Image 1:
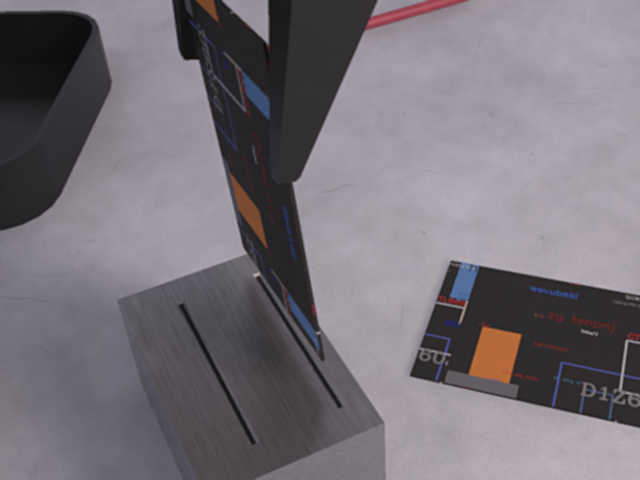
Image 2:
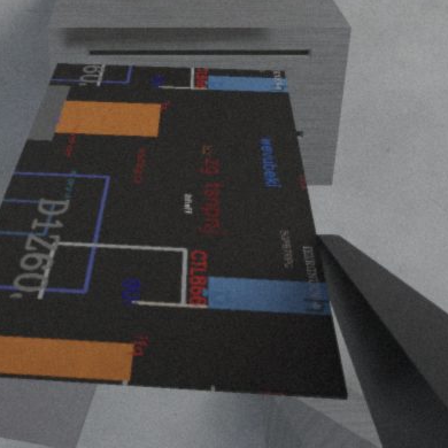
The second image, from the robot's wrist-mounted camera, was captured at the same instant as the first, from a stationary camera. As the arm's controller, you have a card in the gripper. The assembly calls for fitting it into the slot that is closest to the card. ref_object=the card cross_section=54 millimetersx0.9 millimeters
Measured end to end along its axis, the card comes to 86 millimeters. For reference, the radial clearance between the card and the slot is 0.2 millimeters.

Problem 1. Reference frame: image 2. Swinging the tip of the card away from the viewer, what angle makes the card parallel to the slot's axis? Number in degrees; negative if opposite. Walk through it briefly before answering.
If it were straight, the card would be seen about 26° from end-on
It's seen about 29° from end-on
Its rear end leans 29 - 26 = 3° away from the viewer, so its tip points toward the viewer
Answer: +3
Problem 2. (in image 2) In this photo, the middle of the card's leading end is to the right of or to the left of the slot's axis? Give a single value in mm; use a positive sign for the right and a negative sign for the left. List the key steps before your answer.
Tip at [169, 68], slot at [198, 53]
Gap along the axis ≈ 7.2 mm
Pushed straight in, it lands at [168, 55]
Its miss has a component of 29.9 px to the left
Scale that way ≈ 4.05 px/mm
Offset = 29.9 / 4.05 = 7.4 mm
Answer: -7.4
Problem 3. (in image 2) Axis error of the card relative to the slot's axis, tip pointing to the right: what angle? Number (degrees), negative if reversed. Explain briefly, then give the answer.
Tip at [169, 68]
50 mm back along its center line: [155, 205]
If it were straight, that would be at [177, 195]
The difference has a component of 22.4 px to the left
At about 5.72 px/mm, that's 22.4 / 5.72 = 3.9 mm
Its rear end leans asin(3.9 / 50) = 4° that way, so its tip points to the right
Answer: +4
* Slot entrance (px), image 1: [295, 335]
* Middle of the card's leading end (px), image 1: [280, 299]
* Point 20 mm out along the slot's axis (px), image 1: [289, 281]
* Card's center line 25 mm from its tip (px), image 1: [265, 226]
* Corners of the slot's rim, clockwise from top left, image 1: [256, 277], [260, 276], [341, 402], [336, 403]
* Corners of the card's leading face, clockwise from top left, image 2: [63, 62], [278, 70], [278, 73], [63, 66]
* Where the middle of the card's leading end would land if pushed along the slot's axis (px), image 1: [283, 318]
